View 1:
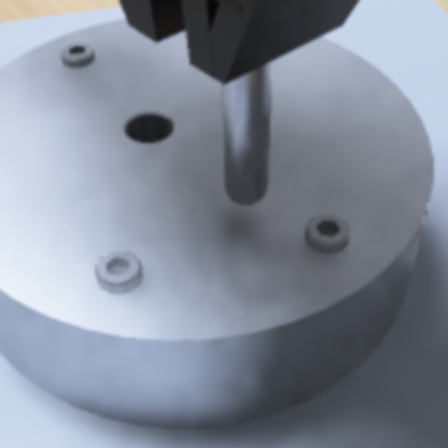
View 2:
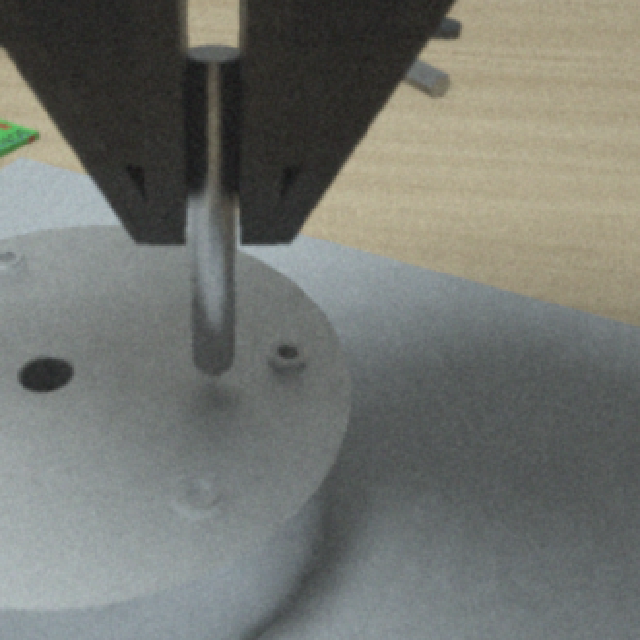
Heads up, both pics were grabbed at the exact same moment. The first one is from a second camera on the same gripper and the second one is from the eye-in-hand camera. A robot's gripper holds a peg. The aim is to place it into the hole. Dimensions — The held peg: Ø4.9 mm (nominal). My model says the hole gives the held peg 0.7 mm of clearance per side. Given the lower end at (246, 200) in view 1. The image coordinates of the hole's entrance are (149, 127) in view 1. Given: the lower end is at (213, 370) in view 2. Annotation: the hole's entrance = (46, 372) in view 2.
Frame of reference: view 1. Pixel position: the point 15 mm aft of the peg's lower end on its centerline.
(247, 89)
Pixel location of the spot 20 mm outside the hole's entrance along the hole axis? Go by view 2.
(25, 228)
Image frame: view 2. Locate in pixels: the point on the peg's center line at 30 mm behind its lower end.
(213, 129)
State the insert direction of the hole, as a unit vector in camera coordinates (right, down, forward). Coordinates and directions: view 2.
[-0.02, 0.82, 0.57]
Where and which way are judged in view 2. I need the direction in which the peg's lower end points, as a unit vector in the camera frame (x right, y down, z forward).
[0.00, 0.82, 0.57]
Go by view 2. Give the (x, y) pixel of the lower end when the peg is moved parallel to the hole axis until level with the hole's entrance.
(212, 382)
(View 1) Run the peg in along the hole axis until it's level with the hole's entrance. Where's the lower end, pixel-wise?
(245, 212)
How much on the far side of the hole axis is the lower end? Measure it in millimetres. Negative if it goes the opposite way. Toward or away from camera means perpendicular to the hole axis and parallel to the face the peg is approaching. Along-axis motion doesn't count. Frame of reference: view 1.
-16.1
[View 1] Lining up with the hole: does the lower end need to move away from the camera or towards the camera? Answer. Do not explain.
away
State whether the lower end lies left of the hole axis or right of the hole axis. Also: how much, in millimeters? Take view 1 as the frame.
right, 11.4 mm
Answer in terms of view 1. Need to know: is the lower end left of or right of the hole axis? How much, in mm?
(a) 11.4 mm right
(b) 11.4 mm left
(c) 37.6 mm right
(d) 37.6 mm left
a
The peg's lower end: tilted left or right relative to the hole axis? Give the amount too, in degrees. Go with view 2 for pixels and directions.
right, 1 deg
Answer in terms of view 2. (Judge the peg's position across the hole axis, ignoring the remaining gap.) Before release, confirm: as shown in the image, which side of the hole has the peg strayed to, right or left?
Right
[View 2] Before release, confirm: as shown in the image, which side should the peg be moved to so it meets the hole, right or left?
Left
